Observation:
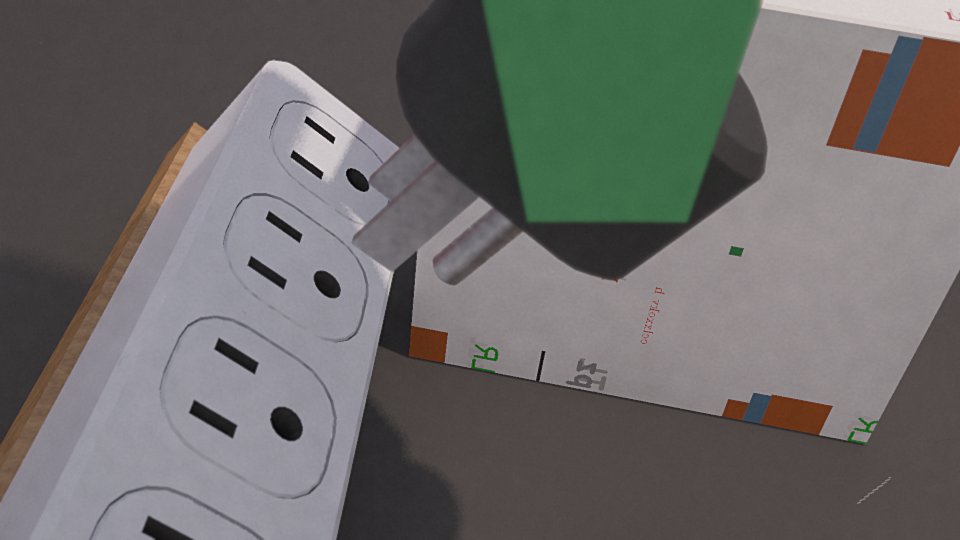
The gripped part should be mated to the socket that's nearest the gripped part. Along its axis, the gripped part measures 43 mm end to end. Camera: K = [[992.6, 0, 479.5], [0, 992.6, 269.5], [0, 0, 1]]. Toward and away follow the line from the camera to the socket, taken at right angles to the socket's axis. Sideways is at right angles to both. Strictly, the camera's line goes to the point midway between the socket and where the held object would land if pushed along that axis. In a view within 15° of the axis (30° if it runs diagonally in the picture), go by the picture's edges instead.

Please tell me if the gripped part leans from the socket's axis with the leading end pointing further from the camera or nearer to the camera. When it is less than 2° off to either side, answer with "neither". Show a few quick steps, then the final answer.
Leading end at (409, 246)
10 mm back along its center line: (461, 202)
If it were straight, that would be at (461, 202)
The difference has a component of 0.0 px further from the camera
At about 3.89 px/mm, that's 0.0 / 3.89 = 0.0 mm
Its rear end leans asin(0.0 / 10) = 0° that way
So: neither
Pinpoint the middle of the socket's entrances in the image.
(254, 404)
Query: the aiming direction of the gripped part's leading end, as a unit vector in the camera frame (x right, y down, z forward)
[-0.67, 0.54, 0.51]
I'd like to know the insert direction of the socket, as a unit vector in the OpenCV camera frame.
[-0.67, 0.54, 0.51]
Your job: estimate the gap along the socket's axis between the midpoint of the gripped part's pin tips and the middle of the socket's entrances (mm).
38.4 mm
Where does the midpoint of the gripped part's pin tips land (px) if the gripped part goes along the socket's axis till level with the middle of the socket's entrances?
(244, 389)
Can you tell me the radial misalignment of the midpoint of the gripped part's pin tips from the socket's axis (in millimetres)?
2.6 mm
